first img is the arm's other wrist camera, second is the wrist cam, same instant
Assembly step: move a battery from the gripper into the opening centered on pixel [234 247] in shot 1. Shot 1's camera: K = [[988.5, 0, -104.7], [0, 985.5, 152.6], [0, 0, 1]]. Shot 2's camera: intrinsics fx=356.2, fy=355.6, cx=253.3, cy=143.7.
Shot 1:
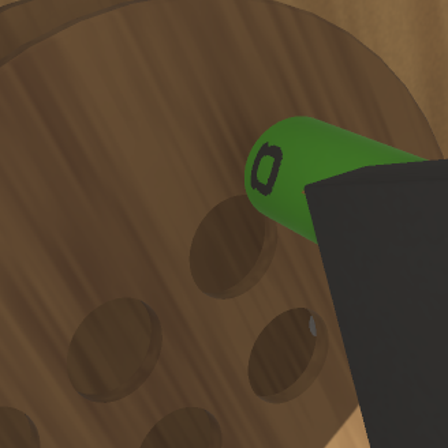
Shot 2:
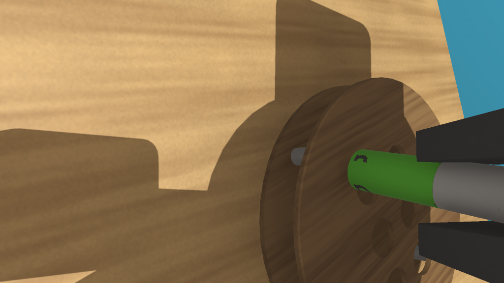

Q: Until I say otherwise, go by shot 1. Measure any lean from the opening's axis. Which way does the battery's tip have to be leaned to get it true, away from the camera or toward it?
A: Toward

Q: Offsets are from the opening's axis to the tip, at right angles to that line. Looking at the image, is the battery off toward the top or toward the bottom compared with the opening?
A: It's off toward the top of the image.

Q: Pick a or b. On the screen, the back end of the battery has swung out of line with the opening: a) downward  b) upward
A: a
